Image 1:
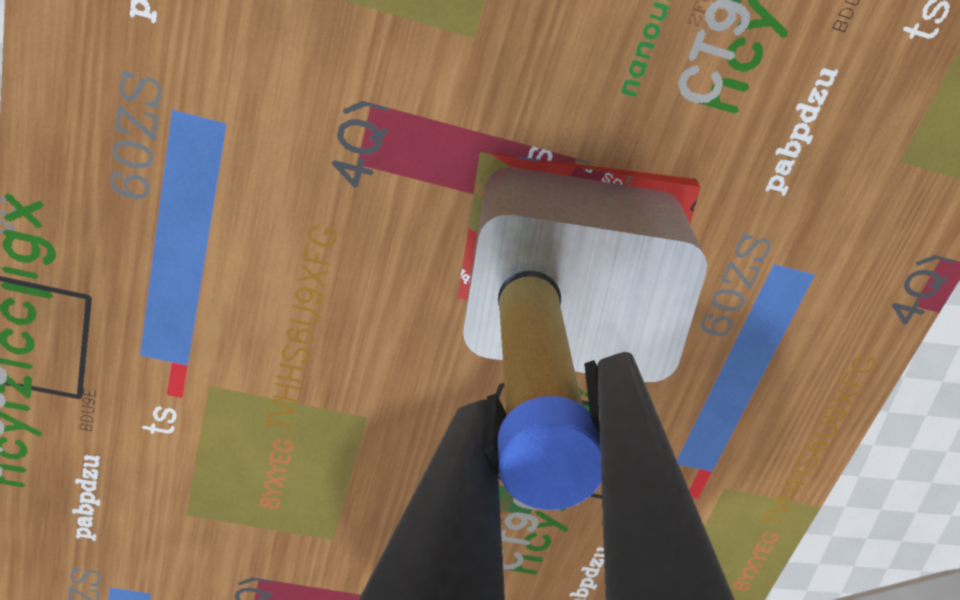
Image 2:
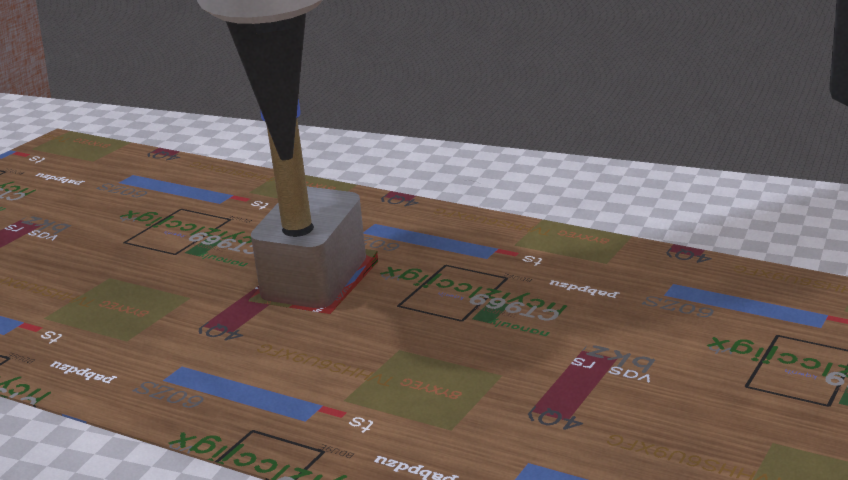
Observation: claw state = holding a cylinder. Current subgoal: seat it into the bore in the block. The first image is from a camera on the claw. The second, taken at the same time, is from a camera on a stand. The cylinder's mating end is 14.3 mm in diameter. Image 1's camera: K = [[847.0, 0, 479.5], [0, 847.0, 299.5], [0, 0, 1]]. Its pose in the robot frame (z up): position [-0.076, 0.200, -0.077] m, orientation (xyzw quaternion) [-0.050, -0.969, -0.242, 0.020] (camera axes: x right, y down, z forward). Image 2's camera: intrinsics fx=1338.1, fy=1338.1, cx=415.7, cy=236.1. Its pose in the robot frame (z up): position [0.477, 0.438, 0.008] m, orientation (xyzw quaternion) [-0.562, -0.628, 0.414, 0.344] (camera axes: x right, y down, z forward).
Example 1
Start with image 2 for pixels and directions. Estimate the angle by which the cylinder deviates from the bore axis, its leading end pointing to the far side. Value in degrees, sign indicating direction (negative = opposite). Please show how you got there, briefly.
Leading end at [296, 223]
30 mm back along its center line: [288, 166]
If it were straight, that would be at [288, 167]
The difference has a component of 1.9 px to the far side
At about 0.98 px/mm, that's 1.9 / 0.98 = 1.9 mm
Its rear end leans asin(1.9 / 30) = 4° that way, so its leading end points to the near side
=> -4
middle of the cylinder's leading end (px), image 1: [529, 304]
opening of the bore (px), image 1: [529, 299]
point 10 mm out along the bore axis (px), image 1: [529, 319]
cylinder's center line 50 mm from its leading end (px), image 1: [546, 422]
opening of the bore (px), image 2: [297, 228]
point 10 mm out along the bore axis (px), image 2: [295, 210]
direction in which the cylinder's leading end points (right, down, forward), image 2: [0.09, 0.88, 0.46]
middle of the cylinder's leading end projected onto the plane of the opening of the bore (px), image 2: [297, 228]
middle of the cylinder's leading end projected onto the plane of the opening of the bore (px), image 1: [528, 298]

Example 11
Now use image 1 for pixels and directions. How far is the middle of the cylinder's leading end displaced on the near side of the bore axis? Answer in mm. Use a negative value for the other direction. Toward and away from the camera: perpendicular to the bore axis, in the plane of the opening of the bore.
+0.3

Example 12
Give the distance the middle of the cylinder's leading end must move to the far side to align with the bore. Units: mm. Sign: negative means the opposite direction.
+0.3
